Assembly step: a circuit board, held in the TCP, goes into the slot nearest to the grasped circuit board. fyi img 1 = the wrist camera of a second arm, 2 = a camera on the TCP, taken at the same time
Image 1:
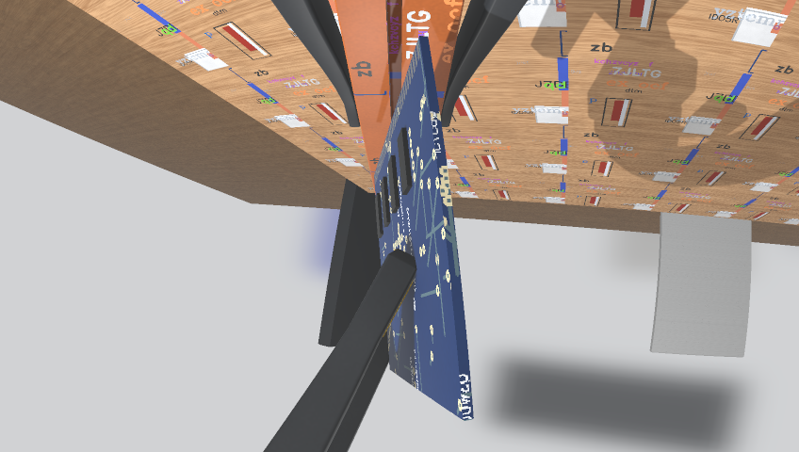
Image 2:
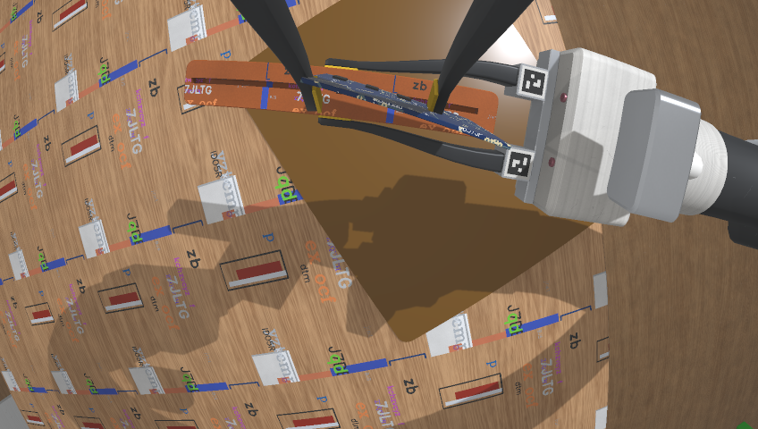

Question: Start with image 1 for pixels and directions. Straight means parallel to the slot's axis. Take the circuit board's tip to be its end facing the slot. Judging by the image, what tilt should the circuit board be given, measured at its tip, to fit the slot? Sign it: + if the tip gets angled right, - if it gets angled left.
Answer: 5°
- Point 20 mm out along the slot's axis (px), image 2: (410, 99)

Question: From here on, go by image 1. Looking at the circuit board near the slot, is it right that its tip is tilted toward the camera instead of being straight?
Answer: No

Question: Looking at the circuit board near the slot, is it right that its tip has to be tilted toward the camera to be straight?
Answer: Yes
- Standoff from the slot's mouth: 10 mm
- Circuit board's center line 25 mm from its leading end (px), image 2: (401, 101)
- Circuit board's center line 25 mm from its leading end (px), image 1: (401, 221)
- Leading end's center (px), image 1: (392, 125)
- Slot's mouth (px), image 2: (408, 99)

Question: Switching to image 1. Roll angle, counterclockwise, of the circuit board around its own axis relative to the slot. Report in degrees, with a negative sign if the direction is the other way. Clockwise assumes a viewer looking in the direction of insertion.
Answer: -10

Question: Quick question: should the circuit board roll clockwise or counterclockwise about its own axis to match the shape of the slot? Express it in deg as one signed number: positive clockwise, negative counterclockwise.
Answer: -10

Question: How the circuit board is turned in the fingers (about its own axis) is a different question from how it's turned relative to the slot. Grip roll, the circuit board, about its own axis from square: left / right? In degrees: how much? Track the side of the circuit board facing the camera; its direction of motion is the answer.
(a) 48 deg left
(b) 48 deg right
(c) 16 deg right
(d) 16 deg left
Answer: c
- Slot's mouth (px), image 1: (395, 79)
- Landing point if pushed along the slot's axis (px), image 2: (397, 96)
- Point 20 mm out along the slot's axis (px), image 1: (395, 152)
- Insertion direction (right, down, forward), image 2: [0.02, -0.29, 0.96]

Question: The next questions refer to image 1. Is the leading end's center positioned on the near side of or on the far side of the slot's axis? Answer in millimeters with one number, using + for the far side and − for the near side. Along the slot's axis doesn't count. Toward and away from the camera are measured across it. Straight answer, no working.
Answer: 5

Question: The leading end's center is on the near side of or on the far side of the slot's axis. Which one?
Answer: Far side
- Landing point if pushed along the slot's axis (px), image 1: (393, 89)
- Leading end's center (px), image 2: (398, 96)
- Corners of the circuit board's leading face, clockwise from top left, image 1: (417, 39), (426, 40), (379, 173), (374, 173)
